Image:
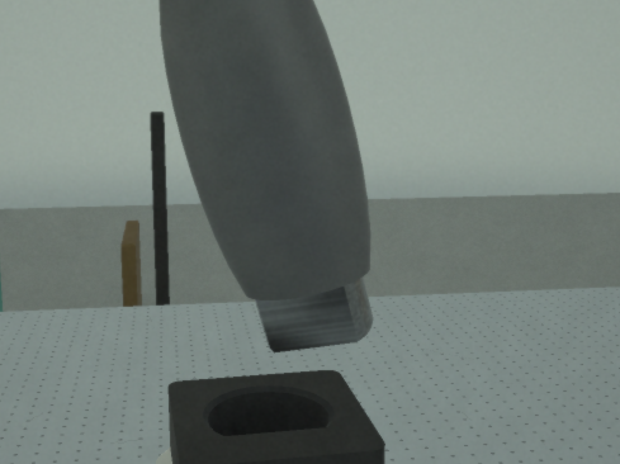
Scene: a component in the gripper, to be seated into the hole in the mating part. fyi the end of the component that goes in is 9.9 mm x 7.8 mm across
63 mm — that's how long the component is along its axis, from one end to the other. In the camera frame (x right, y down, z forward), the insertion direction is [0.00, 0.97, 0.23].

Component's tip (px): (321, 334)
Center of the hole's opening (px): (268, 412)
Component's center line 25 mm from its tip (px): (248, 65)
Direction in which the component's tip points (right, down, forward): [0.26, 0.93, 0.25]
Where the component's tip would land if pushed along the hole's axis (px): (320, 413)
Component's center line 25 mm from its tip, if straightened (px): (323, 54)
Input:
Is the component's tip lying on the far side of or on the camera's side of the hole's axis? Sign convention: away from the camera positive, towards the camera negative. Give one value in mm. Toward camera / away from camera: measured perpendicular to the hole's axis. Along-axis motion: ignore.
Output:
-0.1
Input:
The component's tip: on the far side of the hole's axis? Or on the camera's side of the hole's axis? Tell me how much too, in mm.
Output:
Camera's side, 0.1 mm
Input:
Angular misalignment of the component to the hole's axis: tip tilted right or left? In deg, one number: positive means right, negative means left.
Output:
15
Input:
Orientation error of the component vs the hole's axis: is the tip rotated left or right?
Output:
Right
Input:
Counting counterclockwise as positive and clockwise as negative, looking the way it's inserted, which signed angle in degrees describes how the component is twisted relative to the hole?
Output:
-26°
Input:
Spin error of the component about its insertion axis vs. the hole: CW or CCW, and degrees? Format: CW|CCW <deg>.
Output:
CW 26
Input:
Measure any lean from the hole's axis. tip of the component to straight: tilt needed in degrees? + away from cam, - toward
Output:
-2°
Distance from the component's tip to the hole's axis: 4.8 mm
